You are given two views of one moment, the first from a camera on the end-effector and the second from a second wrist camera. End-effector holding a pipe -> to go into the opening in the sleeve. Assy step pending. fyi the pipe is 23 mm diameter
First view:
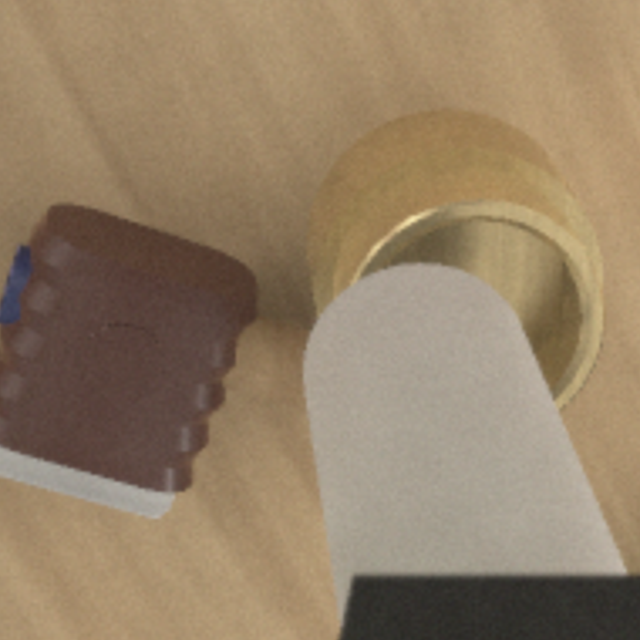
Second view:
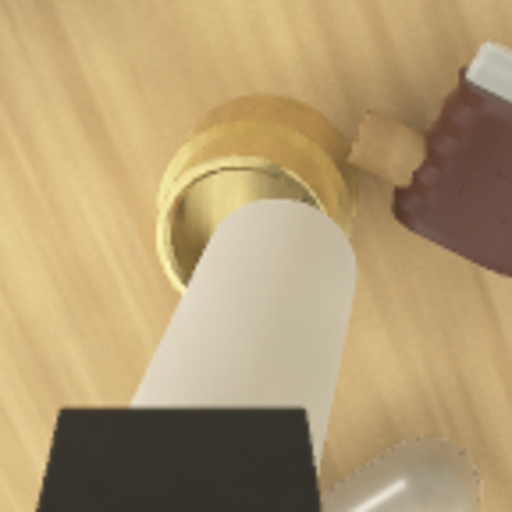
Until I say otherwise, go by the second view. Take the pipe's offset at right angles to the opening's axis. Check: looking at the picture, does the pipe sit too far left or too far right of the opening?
Too far right
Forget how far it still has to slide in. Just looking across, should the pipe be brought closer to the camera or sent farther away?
farther away
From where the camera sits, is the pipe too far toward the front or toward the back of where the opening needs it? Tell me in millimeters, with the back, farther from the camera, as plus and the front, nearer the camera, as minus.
-2 mm
